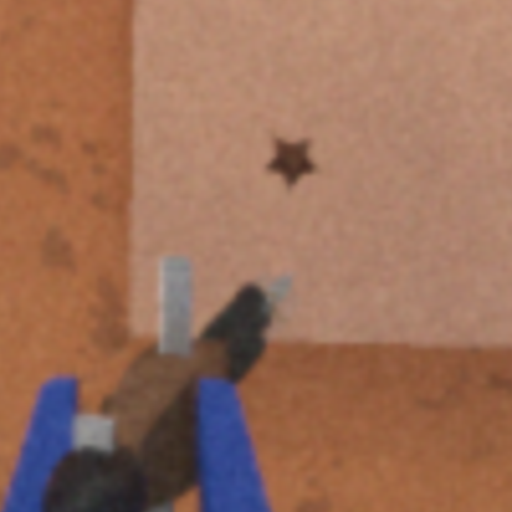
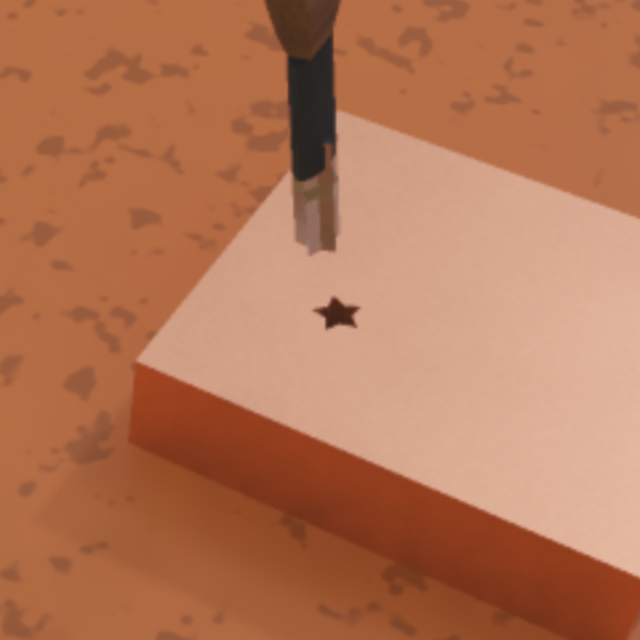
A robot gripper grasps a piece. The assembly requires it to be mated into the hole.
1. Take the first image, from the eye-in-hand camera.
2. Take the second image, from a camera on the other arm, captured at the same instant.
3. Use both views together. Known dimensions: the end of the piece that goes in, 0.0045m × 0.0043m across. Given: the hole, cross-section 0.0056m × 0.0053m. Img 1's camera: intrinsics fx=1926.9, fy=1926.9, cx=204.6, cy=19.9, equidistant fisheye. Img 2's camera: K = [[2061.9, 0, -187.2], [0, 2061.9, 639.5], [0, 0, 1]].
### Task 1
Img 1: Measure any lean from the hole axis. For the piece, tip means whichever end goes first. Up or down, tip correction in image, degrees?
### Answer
Down 2°
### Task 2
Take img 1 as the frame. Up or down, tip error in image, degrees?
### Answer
Up 2°
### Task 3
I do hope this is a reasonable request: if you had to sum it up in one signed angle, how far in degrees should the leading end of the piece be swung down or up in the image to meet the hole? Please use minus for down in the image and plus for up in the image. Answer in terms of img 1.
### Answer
-2°
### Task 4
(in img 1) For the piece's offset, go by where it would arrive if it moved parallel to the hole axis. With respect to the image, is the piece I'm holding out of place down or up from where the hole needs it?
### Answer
down
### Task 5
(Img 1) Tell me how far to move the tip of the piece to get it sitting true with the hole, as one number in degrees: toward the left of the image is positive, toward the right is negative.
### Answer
10°
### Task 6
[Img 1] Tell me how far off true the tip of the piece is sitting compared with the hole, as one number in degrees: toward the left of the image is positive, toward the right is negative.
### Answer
-10°
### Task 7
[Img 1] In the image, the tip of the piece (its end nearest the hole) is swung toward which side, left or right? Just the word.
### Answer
right
